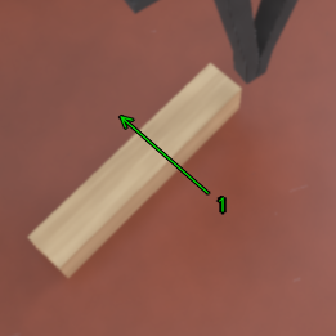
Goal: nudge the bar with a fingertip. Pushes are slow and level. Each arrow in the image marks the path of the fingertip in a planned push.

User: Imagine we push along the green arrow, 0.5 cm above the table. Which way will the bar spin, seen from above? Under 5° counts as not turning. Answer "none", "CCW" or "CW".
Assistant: CCW
